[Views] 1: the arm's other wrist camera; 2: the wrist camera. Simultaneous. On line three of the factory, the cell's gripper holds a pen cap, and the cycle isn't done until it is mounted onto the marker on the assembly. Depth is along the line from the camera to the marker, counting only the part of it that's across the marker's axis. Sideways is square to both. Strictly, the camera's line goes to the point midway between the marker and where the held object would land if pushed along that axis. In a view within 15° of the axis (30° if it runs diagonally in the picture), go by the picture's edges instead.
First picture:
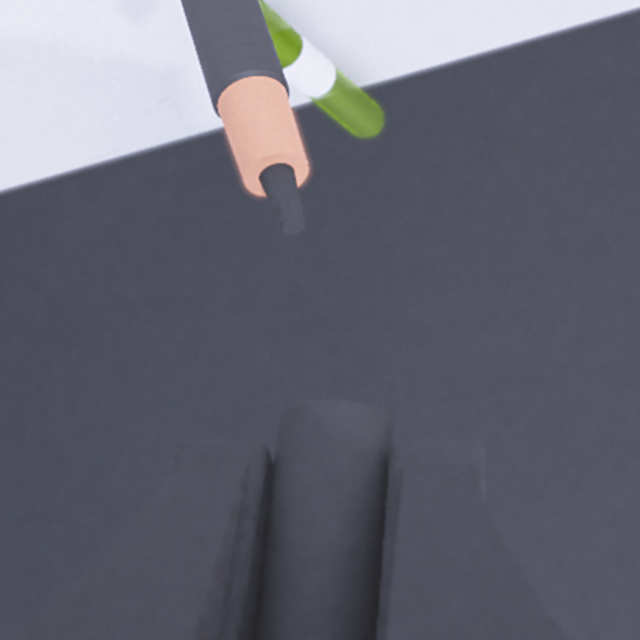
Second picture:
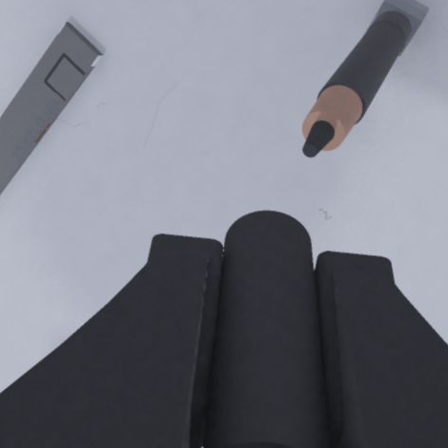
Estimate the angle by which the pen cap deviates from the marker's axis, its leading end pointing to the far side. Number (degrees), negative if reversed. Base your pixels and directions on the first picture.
2
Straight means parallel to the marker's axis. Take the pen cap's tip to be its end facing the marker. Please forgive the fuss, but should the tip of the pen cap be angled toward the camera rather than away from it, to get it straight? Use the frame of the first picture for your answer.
Yes
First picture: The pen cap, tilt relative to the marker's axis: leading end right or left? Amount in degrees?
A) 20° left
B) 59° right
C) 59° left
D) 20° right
D
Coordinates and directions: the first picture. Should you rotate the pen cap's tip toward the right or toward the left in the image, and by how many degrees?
Toward the left, 20°
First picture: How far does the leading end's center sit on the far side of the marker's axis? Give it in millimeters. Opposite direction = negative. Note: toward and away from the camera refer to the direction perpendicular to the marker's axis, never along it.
-1.2
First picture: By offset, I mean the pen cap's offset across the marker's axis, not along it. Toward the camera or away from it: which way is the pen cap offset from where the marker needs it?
Toward
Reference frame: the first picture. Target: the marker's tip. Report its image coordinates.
(294, 227)
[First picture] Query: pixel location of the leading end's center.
(337, 423)
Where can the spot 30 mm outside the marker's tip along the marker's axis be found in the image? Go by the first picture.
(367, 449)
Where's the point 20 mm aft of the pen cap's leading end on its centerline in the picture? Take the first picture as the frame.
(321, 615)
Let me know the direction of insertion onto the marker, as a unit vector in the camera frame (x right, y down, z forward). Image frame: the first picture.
[-0.34, -0.79, 0.51]
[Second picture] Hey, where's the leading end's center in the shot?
(267, 244)
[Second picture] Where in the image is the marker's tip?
(309, 150)
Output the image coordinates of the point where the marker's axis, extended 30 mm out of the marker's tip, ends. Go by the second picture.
(245, 246)
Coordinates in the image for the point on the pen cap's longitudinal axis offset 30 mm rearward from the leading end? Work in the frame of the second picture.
(266, 442)
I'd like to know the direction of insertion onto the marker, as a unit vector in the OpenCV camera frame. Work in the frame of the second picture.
[0.44, -0.37, 0.82]
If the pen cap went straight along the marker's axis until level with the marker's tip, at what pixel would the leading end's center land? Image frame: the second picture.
(320, 159)
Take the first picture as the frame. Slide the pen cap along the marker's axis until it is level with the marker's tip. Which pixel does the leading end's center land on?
(274, 227)
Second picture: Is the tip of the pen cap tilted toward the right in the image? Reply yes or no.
no
